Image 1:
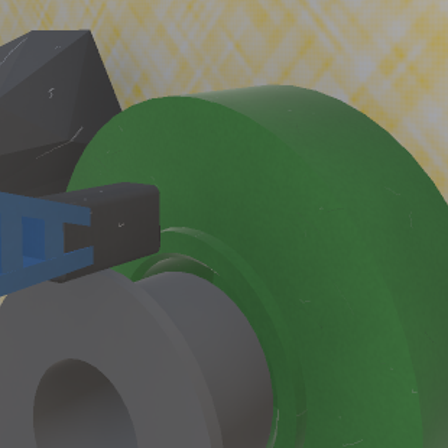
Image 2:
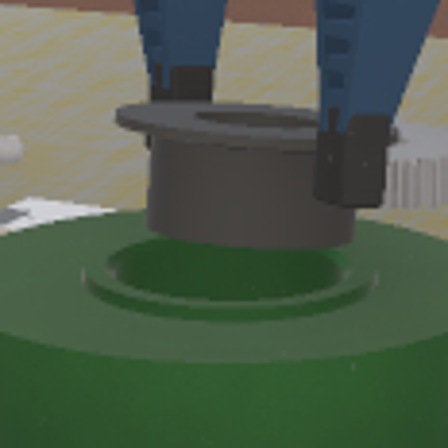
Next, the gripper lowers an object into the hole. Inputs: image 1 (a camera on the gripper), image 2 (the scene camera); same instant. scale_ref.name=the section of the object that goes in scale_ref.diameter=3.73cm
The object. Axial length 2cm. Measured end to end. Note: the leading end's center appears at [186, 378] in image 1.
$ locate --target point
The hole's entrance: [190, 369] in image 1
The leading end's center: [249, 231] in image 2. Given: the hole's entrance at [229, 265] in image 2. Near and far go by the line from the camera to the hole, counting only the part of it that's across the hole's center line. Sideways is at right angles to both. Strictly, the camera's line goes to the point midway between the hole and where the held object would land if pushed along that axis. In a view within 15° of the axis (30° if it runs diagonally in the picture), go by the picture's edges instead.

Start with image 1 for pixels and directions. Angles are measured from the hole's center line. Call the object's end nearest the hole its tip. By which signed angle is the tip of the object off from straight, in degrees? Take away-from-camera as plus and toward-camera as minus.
+8°

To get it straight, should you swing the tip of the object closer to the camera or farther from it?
closer

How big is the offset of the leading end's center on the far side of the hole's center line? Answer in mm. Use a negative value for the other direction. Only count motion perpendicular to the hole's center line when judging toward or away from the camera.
-5.7

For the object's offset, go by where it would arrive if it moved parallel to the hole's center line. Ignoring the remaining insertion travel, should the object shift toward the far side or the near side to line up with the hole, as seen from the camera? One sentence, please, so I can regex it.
It should shift toward the far side.
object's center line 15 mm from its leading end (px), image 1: [112, 421]
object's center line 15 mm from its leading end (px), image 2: [255, 148]
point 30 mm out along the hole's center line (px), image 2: [230, 100]
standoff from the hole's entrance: 5.0 mm
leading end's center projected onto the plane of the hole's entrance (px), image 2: [249, 258]
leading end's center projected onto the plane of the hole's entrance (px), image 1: [209, 365]
